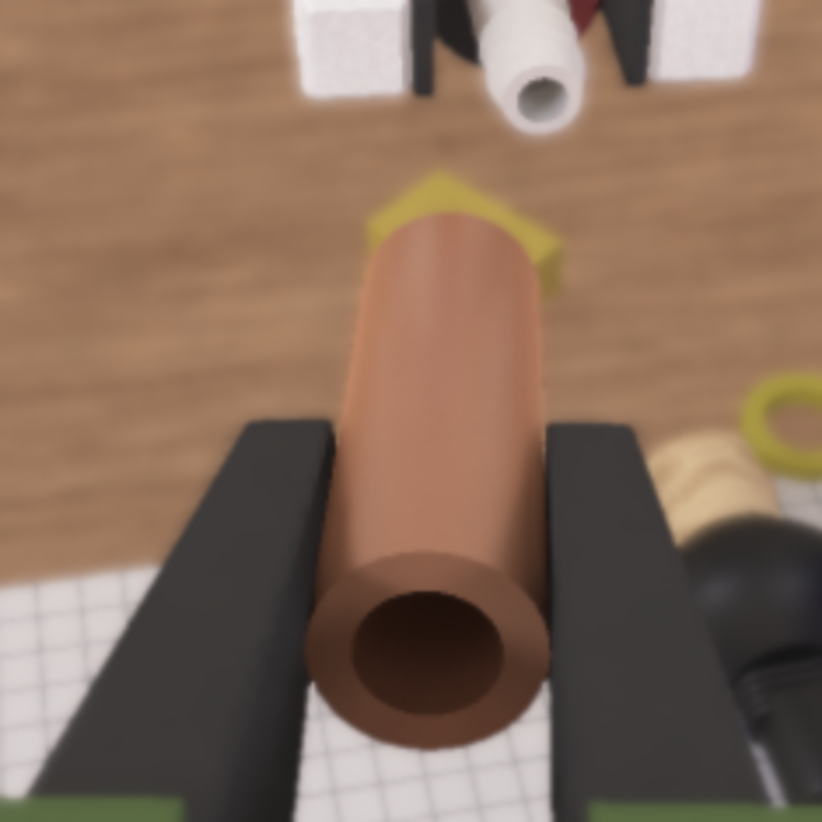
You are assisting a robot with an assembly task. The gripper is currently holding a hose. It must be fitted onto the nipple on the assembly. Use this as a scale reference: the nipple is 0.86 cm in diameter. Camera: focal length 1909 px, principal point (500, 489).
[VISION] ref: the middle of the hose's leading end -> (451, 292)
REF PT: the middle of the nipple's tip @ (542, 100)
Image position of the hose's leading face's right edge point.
(538, 276)
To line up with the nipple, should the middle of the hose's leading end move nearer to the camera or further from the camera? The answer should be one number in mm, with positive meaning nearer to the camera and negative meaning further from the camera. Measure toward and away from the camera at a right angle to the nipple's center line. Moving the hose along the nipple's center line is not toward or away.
8.3
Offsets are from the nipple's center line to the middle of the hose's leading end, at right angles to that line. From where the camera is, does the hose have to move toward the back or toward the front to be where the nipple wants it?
front
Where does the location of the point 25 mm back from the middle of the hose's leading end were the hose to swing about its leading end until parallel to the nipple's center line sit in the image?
(489, 505)
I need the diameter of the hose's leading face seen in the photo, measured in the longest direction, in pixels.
177
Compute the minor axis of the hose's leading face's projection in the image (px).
160
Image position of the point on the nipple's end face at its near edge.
(536, 66)
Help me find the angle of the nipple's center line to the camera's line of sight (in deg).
33.3
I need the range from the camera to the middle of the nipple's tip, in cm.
16.1 cm
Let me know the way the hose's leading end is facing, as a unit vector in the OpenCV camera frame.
[0.01, -0.51, 0.86]
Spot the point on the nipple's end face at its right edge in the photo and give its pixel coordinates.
(582, 91)
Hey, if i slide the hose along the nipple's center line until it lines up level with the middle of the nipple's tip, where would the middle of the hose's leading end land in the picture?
(436, 208)
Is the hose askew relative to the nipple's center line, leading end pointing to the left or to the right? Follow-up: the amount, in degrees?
5.1 deg right
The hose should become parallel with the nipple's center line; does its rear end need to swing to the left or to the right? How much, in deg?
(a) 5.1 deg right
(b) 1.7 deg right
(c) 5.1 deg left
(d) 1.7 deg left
a
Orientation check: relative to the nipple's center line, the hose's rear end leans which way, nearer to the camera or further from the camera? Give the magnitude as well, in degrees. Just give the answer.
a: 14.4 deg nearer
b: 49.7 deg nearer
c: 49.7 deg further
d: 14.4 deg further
a
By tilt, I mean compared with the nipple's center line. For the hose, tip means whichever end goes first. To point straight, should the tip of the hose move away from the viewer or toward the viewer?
toward
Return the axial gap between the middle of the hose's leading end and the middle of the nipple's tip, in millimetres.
11.9
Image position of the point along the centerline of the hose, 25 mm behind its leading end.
(441, 442)
